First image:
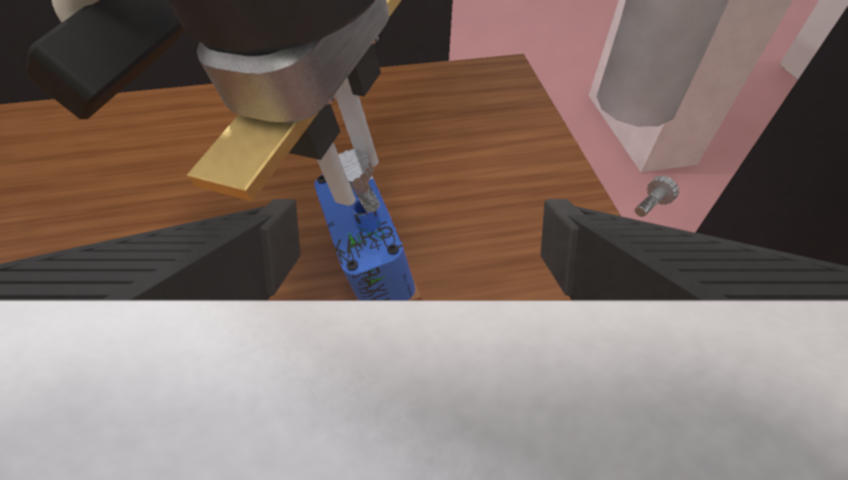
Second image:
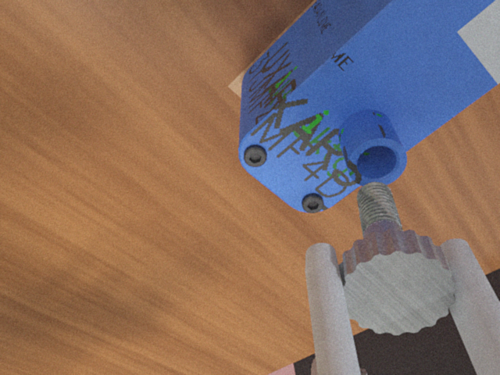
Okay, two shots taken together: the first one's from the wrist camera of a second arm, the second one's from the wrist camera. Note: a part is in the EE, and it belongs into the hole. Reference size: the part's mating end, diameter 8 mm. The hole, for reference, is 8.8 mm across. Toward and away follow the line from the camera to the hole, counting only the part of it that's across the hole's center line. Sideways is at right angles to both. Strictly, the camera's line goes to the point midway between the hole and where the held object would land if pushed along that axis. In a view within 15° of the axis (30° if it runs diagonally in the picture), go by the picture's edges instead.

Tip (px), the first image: [372, 206]
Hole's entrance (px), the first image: [362, 206]
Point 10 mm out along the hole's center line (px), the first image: [357, 193]
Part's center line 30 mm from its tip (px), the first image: [350, 167]
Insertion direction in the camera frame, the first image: [0.14, 0.58, 0.80]
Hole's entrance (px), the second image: [377, 163]
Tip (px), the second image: [374, 195]
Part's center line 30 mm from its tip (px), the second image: [395, 289]
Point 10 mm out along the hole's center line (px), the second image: [387, 190]
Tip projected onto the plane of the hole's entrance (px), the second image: [371, 188]
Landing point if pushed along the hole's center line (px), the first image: [373, 209]

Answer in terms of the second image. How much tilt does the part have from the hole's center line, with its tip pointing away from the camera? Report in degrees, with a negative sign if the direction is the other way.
6

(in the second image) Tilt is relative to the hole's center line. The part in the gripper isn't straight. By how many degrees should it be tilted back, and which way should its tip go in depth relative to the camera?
6°, tip toward the camera

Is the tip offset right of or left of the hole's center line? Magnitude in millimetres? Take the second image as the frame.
Left, 3.0 mm

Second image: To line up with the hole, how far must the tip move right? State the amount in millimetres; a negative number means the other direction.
3.0

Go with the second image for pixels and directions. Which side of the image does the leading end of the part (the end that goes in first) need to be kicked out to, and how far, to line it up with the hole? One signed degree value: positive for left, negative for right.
3°

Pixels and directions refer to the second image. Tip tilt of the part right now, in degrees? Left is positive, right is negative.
-3°

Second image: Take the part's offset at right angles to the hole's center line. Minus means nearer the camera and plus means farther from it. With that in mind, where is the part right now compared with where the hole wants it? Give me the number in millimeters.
+6.1 mm

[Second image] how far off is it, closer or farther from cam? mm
farther, 6.1 mm

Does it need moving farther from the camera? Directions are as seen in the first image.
Yes.
